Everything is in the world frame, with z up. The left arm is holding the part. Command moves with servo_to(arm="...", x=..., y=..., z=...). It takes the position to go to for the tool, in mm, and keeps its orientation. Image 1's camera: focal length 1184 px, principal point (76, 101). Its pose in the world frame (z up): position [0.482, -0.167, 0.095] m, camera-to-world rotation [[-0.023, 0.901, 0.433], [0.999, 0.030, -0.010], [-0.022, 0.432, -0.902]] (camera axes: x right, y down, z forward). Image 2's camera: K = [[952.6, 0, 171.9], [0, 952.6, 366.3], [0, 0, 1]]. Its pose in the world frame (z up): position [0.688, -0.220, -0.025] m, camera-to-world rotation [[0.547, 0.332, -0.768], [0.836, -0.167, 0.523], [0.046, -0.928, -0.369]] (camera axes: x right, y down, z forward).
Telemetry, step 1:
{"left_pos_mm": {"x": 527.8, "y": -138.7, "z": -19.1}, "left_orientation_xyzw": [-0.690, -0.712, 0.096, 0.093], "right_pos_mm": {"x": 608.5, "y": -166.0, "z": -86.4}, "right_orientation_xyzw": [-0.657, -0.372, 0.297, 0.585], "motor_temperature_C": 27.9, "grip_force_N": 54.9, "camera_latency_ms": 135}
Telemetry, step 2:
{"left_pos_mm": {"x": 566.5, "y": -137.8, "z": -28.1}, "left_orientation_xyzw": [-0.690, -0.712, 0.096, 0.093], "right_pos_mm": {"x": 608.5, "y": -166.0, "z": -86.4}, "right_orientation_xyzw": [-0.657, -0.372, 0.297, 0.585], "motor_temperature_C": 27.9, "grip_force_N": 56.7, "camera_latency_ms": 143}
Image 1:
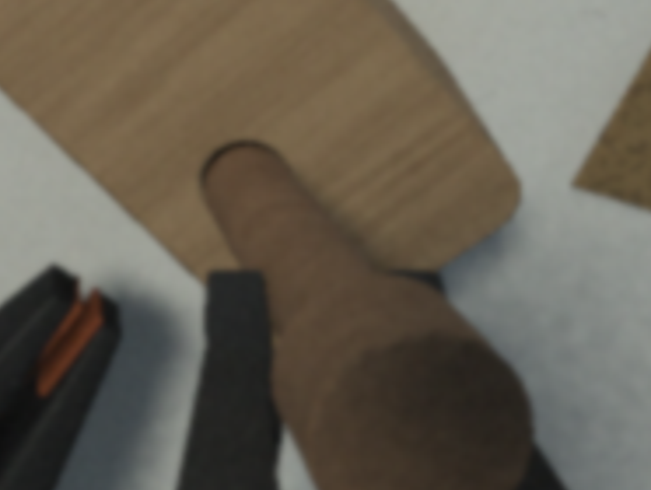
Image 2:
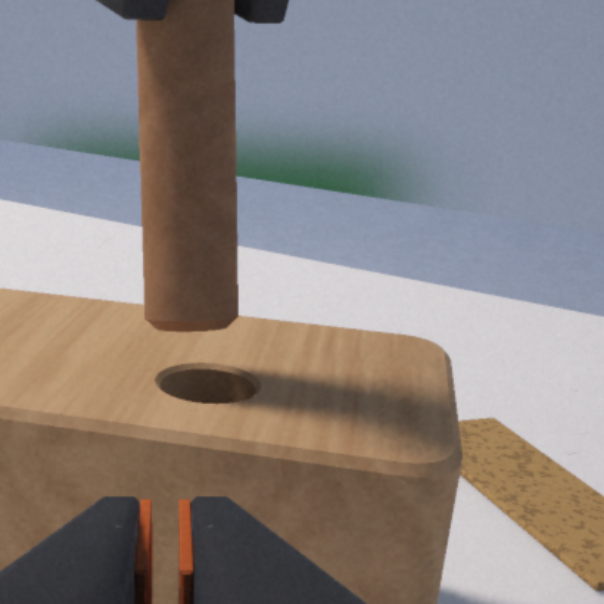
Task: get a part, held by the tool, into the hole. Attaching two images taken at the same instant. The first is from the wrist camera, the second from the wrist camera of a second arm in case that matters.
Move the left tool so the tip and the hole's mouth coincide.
servo_to(arm="left", x=570.1, y=-136.8, z=-35.8)
